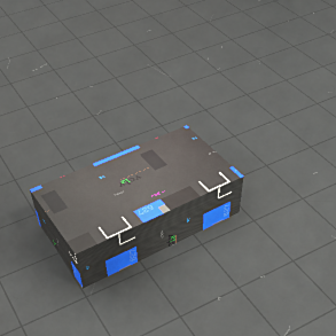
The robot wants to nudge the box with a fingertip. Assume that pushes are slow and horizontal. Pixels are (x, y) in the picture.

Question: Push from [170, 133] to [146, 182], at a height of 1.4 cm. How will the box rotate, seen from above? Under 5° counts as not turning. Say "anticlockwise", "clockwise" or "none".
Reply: clockwise
